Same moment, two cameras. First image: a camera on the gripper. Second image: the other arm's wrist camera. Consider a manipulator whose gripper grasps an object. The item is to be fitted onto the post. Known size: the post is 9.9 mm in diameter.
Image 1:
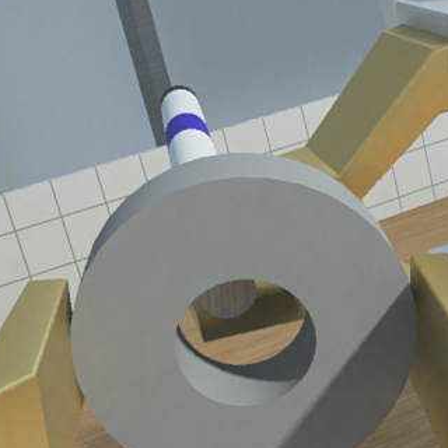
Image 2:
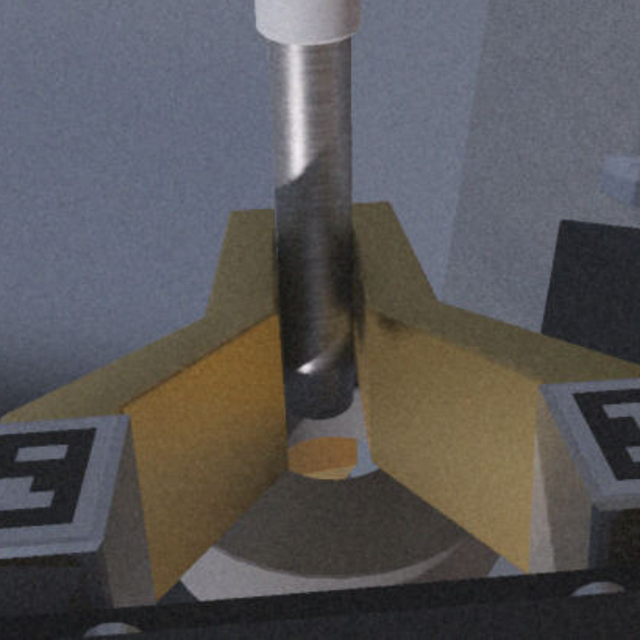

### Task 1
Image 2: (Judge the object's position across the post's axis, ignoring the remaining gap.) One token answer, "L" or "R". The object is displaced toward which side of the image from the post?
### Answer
R

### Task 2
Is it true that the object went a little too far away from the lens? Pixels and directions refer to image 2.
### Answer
No

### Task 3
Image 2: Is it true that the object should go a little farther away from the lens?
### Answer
Yes

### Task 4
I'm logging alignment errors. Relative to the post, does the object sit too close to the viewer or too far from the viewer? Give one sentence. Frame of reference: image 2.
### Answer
It sits too close to the viewer.

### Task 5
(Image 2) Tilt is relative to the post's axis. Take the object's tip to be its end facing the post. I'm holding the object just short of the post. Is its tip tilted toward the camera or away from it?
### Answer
Toward the camera.

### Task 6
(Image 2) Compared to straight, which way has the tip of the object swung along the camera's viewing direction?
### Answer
Toward the camera

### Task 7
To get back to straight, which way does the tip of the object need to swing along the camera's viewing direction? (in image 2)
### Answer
Away from the camera
